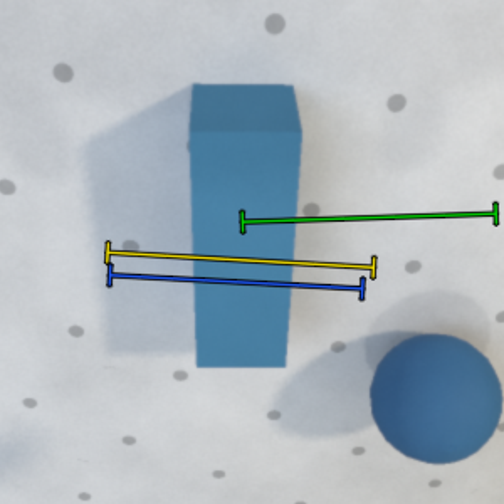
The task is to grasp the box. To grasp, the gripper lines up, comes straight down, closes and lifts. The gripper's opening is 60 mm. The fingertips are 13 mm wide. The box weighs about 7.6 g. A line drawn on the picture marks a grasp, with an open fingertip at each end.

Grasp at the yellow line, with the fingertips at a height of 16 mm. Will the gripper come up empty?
No
